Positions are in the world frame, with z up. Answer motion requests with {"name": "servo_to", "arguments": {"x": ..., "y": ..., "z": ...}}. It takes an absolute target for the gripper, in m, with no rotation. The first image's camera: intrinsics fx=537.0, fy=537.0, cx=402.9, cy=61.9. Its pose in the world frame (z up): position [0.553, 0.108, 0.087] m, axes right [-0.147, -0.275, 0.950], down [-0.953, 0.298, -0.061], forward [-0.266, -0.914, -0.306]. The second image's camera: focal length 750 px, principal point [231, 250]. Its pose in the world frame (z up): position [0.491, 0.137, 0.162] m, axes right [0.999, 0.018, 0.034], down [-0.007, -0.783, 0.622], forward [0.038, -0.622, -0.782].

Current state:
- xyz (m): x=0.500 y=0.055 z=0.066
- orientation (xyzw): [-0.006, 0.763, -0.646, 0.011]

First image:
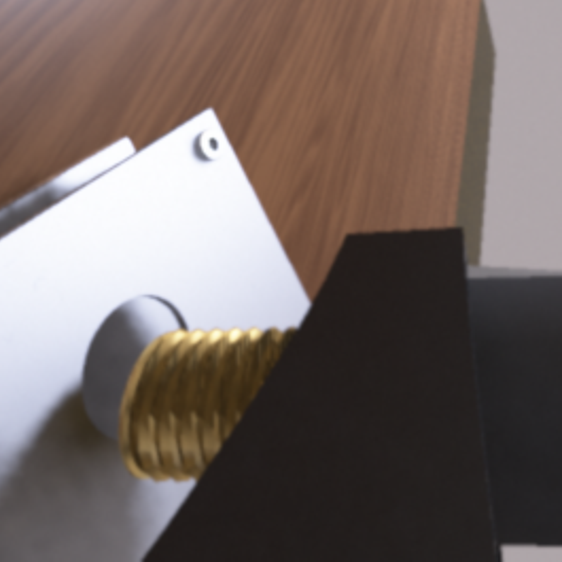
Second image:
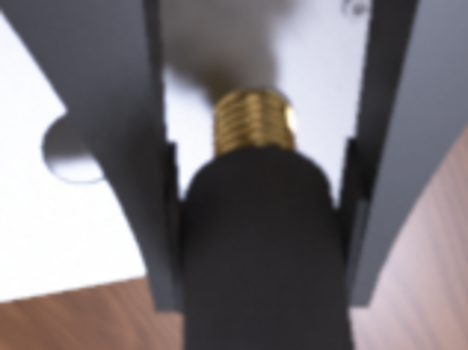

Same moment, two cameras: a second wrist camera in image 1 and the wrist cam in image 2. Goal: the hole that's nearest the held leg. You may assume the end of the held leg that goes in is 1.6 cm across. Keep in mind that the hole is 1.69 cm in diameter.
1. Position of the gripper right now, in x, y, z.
x=0.500 y=0.055 z=0.066
